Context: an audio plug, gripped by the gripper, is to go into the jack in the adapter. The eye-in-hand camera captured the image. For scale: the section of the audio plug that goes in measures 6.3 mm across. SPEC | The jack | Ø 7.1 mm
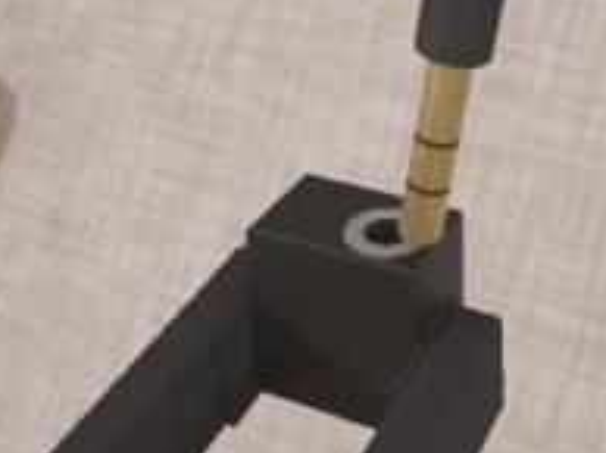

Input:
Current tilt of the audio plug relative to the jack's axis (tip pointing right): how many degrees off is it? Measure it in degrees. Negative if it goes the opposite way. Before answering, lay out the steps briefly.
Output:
Tip at (418, 237)
30 mm back along its center line: (453, 50)
If it were straight, that would be at (415, 47)
The difference has a component of 37.5 px right
At about 7.51 px/mm, that's 37.5 / 7.51 = 5.0 mm
Its tail end leans asin(5.0 / 30) = 10° that way, so its tip points left
So: -10
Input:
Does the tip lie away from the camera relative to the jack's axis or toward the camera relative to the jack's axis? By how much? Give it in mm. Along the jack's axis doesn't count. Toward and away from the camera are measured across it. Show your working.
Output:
Tip at (418, 237), jack at (386, 232)
Gap along the axis ≈ 1.8 mm
Pushed straight in, it lands at (418, 247)
Its miss has a component of 16.2 px toward the camera
Scale that way ≈ 3.94 px/mm
Offset = 16.2 / 3.94 = 4.1 mm
So: Toward, 4.1 mm
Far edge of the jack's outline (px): (386, 218)
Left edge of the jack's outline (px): (362, 233)
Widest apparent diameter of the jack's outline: 48 px
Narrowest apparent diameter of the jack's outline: 27 px
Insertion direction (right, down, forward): [0.01, 0.92, 0.39]
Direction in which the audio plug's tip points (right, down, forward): [-0.16, 0.91, 0.39]
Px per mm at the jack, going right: 6.8
